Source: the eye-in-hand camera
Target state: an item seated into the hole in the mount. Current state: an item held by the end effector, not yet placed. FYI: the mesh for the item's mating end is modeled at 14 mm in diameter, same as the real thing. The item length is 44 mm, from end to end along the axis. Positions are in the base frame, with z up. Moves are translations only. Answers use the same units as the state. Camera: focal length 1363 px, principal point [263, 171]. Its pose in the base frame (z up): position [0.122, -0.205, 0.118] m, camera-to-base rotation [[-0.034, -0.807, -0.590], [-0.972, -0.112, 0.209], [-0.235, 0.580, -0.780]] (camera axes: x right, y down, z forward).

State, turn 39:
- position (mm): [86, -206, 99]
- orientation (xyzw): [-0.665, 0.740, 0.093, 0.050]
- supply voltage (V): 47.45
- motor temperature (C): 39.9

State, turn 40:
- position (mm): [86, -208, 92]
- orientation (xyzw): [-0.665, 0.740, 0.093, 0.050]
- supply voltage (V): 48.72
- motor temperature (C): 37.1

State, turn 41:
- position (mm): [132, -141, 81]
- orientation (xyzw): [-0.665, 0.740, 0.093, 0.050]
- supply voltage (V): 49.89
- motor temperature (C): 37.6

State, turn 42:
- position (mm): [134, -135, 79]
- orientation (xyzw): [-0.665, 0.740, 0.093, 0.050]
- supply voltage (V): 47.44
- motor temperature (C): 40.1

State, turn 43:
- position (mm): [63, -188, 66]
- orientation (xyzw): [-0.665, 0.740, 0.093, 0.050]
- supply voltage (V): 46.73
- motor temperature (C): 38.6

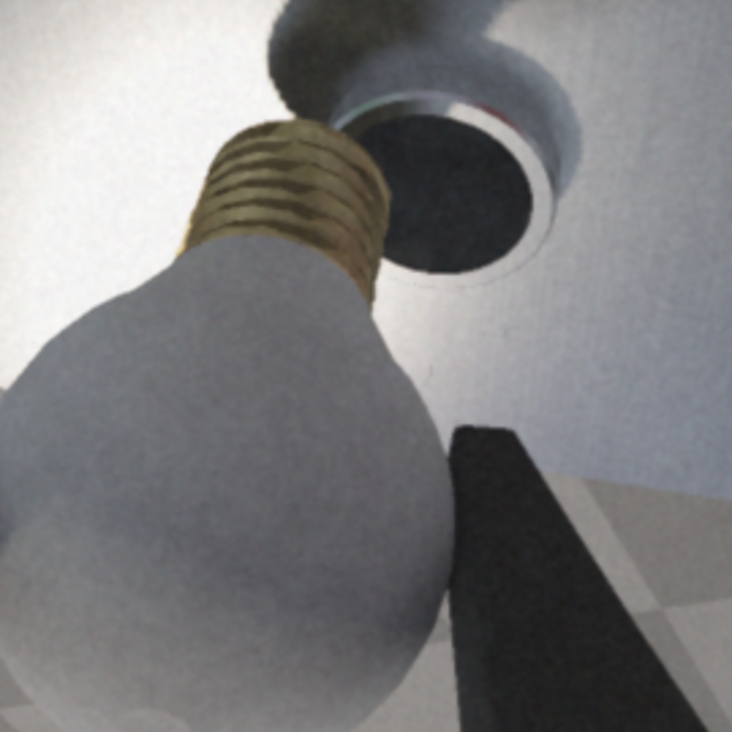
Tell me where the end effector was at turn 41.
[132, -141, 81]
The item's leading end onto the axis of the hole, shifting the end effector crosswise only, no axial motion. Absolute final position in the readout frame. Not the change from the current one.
[61, -197, 66]
